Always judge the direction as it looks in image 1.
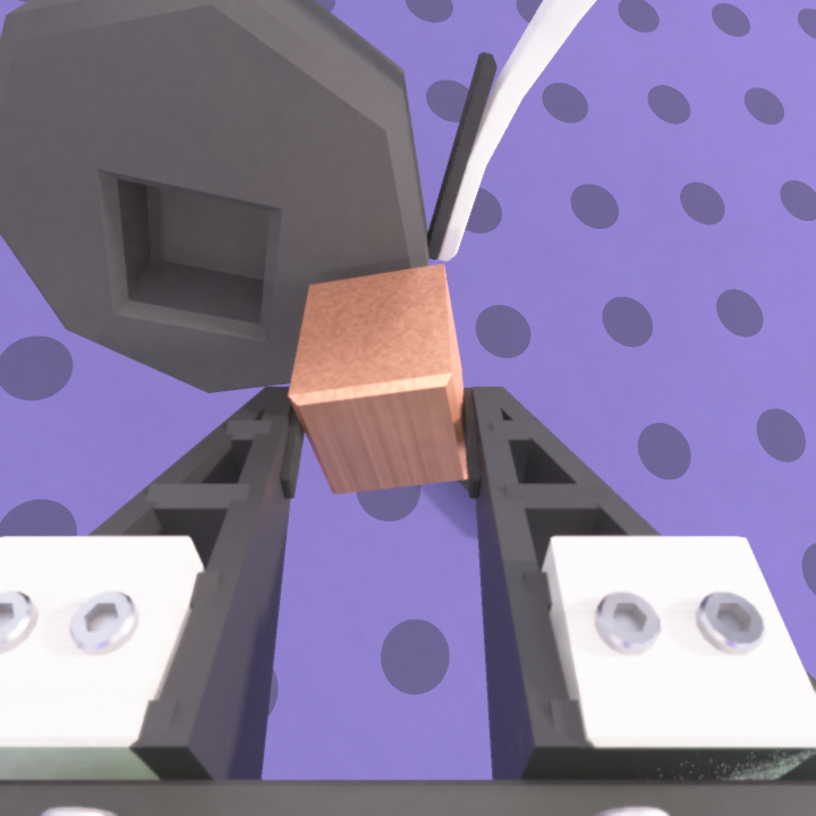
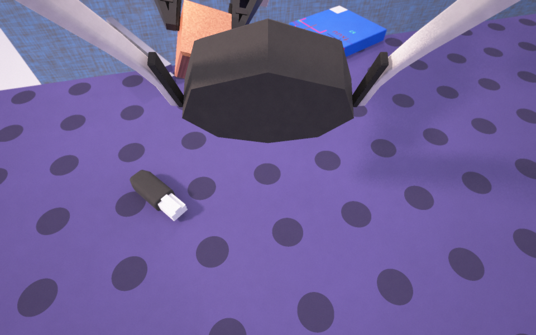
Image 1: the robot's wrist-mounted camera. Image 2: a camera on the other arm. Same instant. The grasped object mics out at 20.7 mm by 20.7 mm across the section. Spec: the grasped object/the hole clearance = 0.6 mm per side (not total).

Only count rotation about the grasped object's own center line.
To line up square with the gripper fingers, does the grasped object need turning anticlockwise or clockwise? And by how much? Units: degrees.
clockwise, 10.6°
